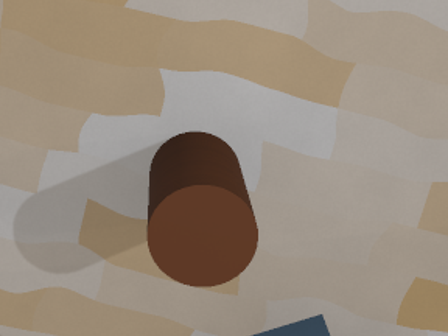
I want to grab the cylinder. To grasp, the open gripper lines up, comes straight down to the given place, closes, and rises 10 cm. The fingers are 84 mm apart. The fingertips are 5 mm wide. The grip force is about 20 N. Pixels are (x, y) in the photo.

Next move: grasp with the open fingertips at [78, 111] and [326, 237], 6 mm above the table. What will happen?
It's held firmly, and lifts cleanly.
